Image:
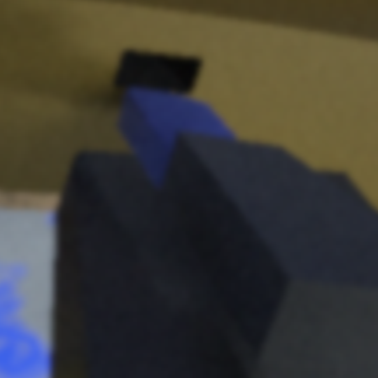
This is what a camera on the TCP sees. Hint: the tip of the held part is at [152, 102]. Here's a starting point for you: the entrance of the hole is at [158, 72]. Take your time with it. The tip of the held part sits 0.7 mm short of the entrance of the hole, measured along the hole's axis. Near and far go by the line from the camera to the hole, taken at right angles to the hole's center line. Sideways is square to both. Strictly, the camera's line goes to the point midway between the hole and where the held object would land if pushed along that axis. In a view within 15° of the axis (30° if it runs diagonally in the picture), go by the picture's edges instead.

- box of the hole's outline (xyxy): [111, 48, 205, 95]
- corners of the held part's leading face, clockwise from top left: [129, 87], [181, 95], [175, 118], [123, 110]
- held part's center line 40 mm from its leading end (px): [294, 296]
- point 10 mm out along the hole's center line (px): [194, 118]
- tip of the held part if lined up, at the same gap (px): [160, 75]
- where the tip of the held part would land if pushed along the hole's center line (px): [150, 99]

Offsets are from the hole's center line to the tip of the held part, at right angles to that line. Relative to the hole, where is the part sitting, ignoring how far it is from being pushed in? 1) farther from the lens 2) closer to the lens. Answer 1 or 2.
1

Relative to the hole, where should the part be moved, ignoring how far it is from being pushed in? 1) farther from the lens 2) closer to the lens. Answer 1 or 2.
2

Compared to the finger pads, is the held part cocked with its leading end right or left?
right

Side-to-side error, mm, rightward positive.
-3 mm

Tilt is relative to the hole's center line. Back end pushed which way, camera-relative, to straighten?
Away from the camera.

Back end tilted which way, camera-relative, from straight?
Toward the camera.
